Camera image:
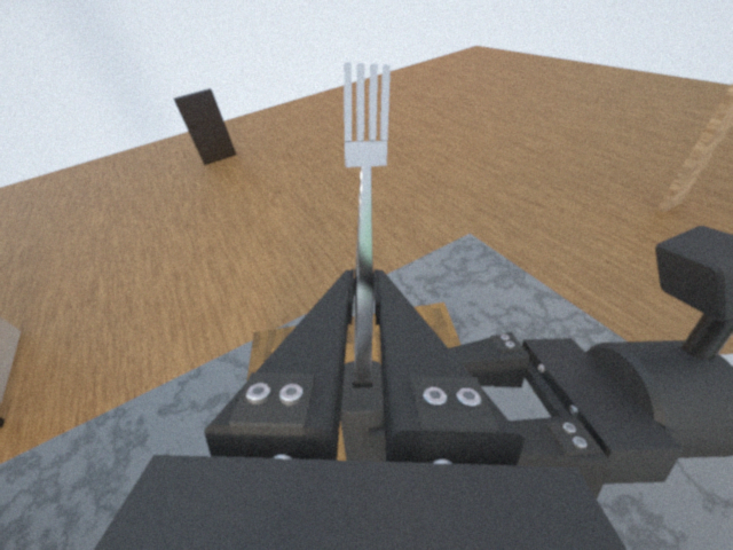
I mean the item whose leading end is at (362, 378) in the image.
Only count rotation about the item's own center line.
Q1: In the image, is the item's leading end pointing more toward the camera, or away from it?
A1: away
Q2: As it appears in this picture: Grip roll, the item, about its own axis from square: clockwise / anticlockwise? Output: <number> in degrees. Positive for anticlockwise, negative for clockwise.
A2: +19
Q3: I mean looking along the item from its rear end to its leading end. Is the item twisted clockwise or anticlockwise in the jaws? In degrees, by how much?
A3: 19° anticlockwise
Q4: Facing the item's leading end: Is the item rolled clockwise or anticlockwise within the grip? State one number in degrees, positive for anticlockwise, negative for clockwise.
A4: -19
